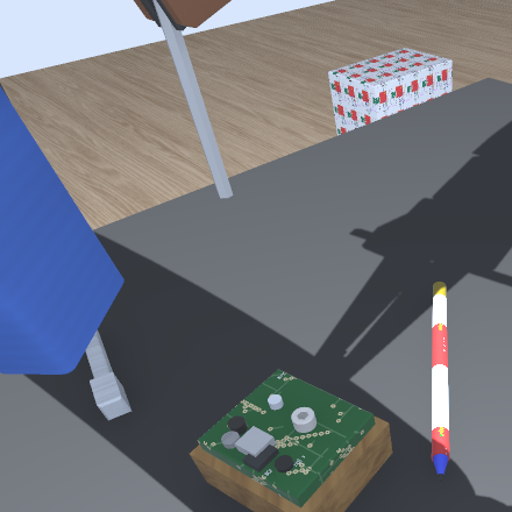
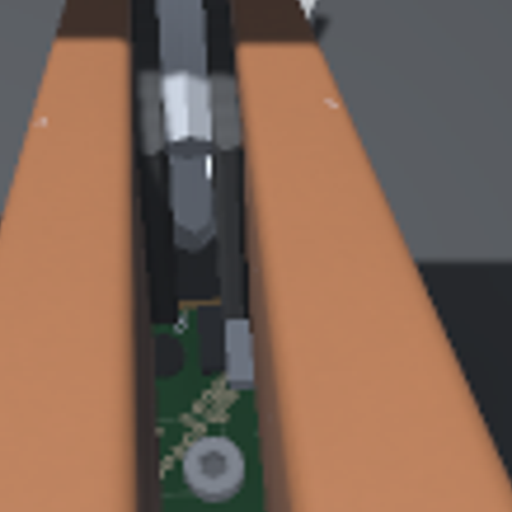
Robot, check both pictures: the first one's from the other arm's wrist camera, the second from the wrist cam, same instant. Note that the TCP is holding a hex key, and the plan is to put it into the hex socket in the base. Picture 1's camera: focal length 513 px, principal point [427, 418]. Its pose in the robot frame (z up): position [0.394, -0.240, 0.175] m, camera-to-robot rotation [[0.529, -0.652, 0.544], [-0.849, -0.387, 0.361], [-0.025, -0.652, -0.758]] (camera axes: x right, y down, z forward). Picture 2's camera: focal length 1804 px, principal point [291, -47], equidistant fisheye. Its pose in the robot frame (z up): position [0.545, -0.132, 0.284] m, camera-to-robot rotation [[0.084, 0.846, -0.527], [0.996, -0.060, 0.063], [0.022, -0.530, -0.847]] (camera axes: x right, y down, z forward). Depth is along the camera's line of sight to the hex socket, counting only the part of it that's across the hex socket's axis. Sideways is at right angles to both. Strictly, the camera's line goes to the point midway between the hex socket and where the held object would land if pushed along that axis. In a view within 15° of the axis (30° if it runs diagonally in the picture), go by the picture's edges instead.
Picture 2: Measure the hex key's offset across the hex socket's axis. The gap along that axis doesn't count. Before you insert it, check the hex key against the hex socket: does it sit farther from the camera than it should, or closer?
Farther
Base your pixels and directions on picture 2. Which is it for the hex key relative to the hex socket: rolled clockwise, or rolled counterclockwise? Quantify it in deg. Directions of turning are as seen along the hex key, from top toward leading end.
Unclear from this view: probably between 29° clockwise and 5° counterclockwise. A closer look or another angle would help.
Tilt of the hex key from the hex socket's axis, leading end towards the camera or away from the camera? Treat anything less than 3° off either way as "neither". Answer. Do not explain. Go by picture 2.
neither
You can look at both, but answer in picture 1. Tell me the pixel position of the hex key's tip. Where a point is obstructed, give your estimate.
[226, 195]
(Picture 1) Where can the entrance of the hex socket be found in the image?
[302, 414]
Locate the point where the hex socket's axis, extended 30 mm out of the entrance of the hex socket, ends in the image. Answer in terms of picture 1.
[283, 354]
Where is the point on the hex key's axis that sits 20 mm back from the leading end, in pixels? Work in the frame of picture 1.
[196, 105]
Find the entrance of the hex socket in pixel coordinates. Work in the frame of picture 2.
[213, 463]
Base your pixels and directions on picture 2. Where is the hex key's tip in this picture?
[193, 216]
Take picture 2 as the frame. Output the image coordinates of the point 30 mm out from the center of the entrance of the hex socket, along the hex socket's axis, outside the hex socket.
[209, 400]
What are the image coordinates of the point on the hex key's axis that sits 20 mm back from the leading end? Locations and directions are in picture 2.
[188, 128]
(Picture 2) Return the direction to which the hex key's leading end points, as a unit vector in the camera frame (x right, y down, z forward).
[-0.02, 0.53, 0.85]
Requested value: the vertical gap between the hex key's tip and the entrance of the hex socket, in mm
84 mm
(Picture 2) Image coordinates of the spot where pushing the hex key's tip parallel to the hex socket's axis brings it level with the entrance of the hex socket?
[209, 449]
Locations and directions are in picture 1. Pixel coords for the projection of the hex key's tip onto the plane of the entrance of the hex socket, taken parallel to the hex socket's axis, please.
[299, 418]
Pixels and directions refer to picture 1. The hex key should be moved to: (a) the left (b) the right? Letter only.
b
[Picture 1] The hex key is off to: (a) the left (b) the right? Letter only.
a
